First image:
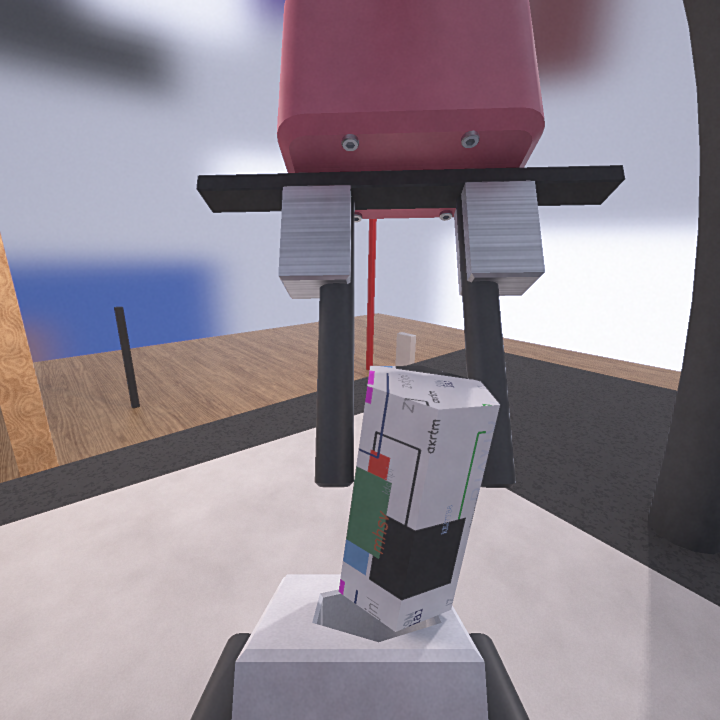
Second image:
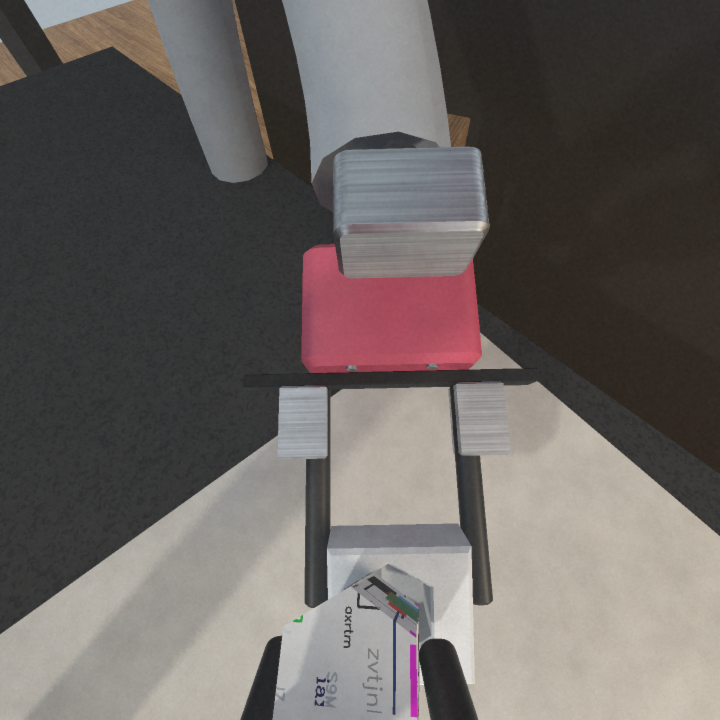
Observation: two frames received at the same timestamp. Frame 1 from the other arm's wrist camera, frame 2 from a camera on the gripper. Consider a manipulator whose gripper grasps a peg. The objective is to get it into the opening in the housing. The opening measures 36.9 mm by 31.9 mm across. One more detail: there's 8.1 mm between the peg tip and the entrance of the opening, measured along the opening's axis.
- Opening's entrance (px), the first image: [375, 606]
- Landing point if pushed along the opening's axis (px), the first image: [394, 605]
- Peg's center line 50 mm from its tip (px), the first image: [422, 418]
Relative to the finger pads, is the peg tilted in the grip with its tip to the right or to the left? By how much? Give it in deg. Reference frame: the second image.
Right, 8 degrees
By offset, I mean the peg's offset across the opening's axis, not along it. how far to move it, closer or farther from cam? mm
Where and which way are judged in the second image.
closer, 0.7 mm
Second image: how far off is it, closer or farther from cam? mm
farther, 0.7 mm
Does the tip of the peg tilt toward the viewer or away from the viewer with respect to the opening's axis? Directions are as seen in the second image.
Away
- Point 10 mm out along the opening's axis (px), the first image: [375, 568]
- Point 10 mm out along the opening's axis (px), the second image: [391, 632]
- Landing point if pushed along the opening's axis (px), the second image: [374, 616]
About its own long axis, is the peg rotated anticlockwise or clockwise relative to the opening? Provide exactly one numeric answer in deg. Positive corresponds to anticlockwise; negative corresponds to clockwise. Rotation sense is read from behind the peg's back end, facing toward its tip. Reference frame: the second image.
-2
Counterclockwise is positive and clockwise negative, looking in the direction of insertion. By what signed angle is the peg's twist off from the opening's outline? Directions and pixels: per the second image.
-2°
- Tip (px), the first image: [393, 574]
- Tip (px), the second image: [375, 631]
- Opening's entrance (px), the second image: [389, 613]
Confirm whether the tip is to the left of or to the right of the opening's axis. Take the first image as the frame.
Right
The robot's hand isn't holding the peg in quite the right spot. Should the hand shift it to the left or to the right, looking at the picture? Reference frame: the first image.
It should shift it to the left.
